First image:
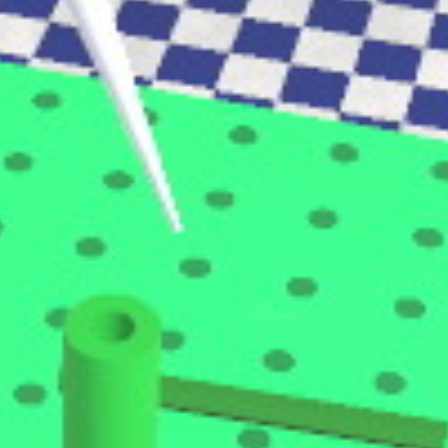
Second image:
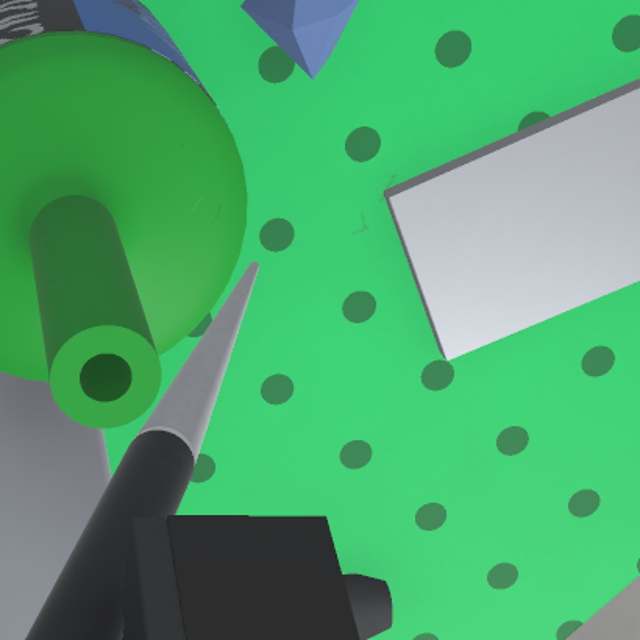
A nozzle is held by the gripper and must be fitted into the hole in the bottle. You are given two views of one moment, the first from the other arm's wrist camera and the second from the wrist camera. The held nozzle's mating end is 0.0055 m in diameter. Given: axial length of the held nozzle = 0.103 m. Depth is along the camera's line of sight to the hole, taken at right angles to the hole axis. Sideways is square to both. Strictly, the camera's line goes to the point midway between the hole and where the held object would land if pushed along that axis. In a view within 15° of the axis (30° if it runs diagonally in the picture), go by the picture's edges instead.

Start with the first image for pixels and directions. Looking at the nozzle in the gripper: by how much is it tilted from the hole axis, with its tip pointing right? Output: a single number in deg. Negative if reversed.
16.5
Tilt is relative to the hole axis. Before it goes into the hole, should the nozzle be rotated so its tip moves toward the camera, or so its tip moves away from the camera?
It should be rotated so its tip moves toward the camera.
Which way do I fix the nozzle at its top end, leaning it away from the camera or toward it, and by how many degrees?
Away from the camera, 8.6°
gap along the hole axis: 0.000 m
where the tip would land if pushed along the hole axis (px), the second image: (253, 265)
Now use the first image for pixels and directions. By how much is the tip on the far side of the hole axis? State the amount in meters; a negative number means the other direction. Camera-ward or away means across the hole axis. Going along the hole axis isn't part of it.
0.019
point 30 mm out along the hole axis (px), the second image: (133, 497)
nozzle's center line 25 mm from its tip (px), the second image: (216, 345)
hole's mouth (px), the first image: (112, 326)
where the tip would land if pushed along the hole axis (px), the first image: (177, 231)
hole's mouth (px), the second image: (105, 377)
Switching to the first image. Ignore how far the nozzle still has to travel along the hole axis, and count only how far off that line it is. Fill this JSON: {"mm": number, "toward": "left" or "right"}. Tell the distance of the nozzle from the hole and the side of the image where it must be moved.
{"mm": 8, "toward": "left"}
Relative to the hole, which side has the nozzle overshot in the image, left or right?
Right
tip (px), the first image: (177, 229)
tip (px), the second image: (254, 266)
